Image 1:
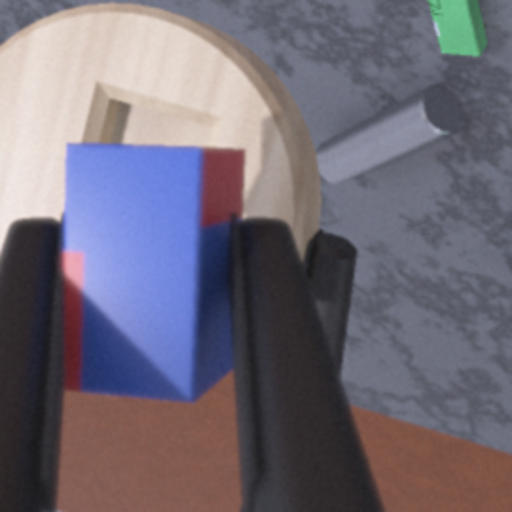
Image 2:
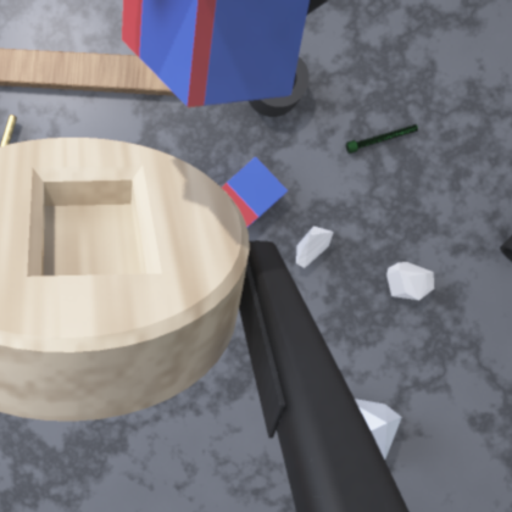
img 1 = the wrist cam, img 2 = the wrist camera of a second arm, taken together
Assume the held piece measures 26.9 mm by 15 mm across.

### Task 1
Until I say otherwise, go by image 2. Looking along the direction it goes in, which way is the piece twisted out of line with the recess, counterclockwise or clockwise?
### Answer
It's twisted 14° counterclockwise out of line.
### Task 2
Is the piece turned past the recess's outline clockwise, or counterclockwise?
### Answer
counterclockwise
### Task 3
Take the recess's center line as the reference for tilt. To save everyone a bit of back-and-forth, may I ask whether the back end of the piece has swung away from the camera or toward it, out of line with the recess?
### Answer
Away
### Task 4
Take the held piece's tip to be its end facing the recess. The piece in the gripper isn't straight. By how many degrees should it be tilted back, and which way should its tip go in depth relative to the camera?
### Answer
3°, tip away from the camera
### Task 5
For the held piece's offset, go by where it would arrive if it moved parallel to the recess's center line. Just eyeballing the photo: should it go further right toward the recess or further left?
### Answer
It should go further left.
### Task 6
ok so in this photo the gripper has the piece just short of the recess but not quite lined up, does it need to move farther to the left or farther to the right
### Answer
farther to the left
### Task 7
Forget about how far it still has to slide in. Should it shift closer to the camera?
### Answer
Yes
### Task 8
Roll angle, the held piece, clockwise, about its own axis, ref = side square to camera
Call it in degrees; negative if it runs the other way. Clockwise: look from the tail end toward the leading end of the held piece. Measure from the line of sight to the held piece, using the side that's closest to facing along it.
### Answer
-25
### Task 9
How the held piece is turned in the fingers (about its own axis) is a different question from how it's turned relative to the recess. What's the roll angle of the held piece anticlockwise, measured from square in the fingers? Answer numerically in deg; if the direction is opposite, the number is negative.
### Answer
-2
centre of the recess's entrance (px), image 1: [131, 204]
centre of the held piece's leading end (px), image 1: [183, 255]
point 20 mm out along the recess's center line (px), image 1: [84, 215]
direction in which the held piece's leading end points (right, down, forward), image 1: [0.27, -0.11, 0.96]
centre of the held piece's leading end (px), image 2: [199, 67]
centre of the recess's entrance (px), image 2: [90, 214]
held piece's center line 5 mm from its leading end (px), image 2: [202, 32]
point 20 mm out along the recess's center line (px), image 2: [90, 104]
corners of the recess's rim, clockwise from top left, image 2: [43, 172], [132, 170], [147, 265], [40, 268]
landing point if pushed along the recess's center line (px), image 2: [184, 212]
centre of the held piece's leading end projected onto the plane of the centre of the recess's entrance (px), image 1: [230, 234]
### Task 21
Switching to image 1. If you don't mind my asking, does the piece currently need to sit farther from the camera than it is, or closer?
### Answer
farther
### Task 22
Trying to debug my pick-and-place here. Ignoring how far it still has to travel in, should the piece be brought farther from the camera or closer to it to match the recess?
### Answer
Farther
